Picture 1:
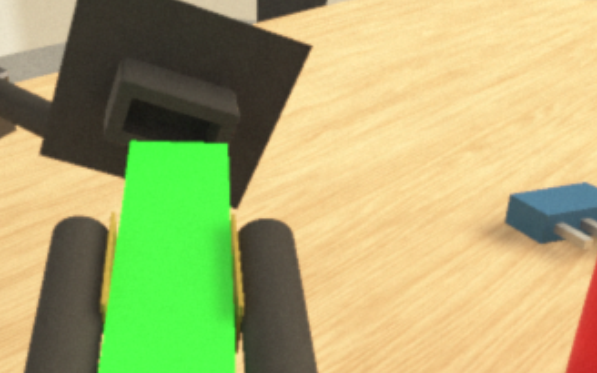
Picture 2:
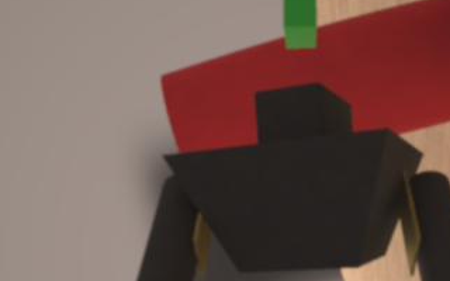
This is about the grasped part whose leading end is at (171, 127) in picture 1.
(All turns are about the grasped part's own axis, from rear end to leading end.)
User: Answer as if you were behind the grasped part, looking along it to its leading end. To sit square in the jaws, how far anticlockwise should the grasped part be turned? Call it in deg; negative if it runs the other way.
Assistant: -18
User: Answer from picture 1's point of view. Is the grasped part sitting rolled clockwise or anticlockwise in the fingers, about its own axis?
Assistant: clockwise
